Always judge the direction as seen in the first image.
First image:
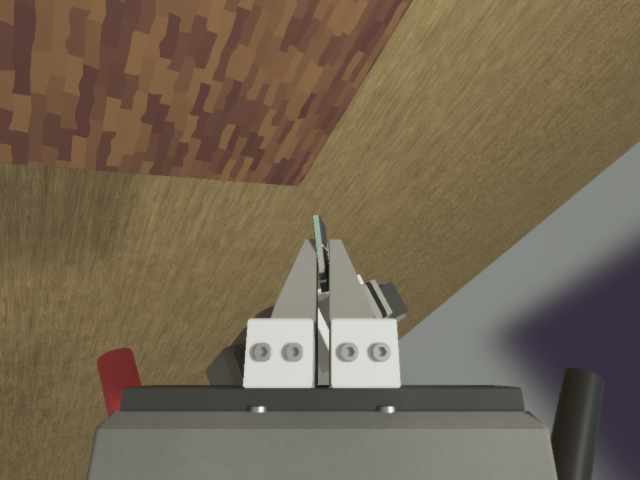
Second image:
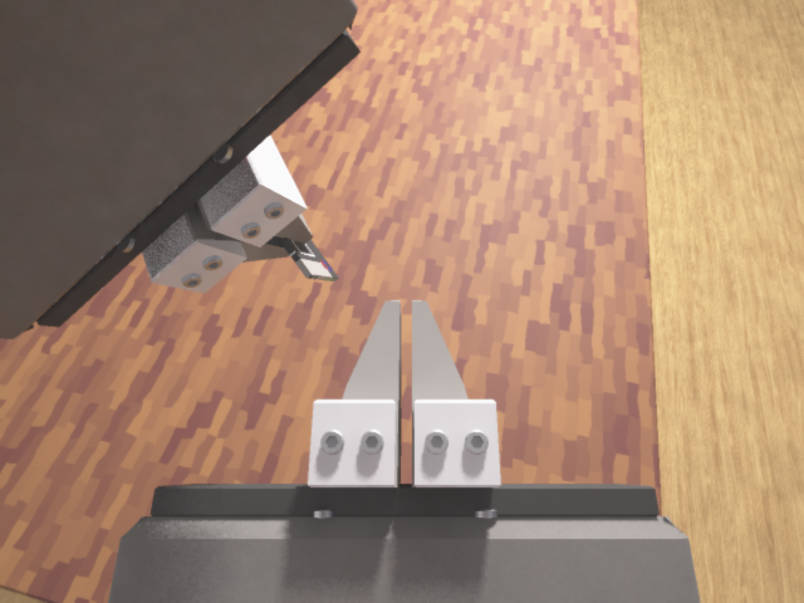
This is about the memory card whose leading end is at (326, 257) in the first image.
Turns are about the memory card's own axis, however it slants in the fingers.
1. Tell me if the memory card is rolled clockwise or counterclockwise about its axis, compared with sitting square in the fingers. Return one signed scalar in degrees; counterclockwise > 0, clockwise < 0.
7
